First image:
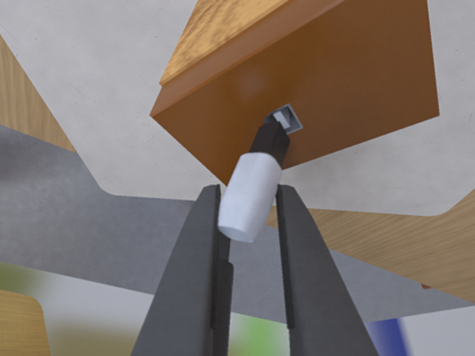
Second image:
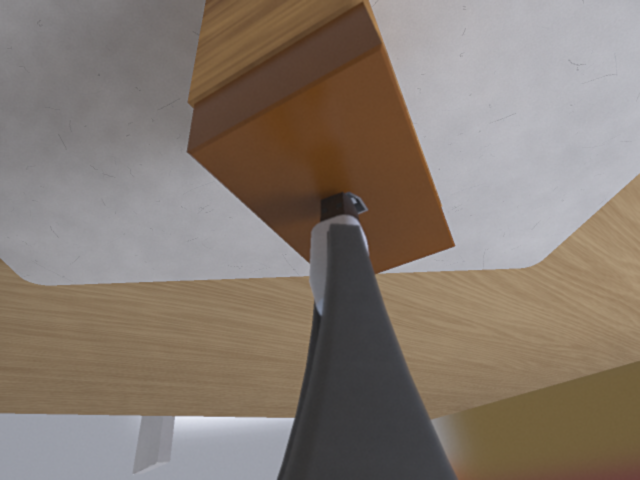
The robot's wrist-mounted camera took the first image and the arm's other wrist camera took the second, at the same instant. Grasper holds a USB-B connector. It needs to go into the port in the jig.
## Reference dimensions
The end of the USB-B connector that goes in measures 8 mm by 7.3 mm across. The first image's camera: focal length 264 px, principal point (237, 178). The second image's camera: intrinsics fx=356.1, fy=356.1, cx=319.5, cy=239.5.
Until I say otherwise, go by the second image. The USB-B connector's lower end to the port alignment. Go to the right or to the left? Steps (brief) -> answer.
Tip at (337, 207), port at (343, 207)
Gap along the axis ≈ 1.7 mm
Pushed straight in, it lands at (336, 202)
Its miss has a component of 6.2 px to the left
Scale that way ≈ 4.09 px/mm
Offset = 6.2 / 4.09 = 1.5 mm
So: Right

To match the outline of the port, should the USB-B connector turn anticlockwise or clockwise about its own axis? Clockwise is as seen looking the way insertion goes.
Anticlockwise

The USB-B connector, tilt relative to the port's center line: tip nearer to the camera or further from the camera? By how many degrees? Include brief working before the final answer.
If it were straight, the USB-B connector would be seen about 49° from end-on
It's seen about 32° from end-on
Its rear end leans 49 - 32 = 17° nearer to the camera, so its tip points further from the camera
So: 17 deg further

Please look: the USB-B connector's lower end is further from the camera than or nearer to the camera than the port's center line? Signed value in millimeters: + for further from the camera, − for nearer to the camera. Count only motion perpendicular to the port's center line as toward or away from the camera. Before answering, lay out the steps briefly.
The second image: tip at (337, 207), port at (343, 207)
The first image: tip at (274, 131), port at (281, 122)
Let g be the gap along the axis, d the offset away from the second image's camera, and s the offset to the right in the second image
s ≈ -1.5 mm
In the second image it looks -0.3 mm out along the axis: 0.76 g + 0.65 d + 0.01 s = -0.3
In the first image it looks -2.3 mm across the axis (right is positive): 0.99 d - 0.12 s = -2.3
Solving: g = 1.8 mm, d = -2.5 mm
So: -2.5

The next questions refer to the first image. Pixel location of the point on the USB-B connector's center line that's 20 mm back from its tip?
(252, 189)

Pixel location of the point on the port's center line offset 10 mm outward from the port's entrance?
(283, 146)

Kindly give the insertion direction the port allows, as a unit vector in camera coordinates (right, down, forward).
[0.07, -0.77, 0.63]

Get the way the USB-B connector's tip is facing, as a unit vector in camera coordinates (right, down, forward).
[0.35, -0.81, 0.47]

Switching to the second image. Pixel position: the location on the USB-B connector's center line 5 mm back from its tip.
(338, 218)

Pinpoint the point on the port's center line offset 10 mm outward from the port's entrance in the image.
(350, 239)

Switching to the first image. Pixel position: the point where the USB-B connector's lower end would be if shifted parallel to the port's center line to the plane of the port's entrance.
(274, 127)

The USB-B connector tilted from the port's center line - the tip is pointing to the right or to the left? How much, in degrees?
17 deg right

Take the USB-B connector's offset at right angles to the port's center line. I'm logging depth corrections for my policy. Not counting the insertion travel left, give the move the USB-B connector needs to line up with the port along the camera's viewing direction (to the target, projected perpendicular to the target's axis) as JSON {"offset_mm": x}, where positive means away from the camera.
{"offset_mm": -1.9}

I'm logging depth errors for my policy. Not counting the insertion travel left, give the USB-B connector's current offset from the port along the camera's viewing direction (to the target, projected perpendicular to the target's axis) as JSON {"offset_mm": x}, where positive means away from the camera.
{"offset_mm": 1.9}
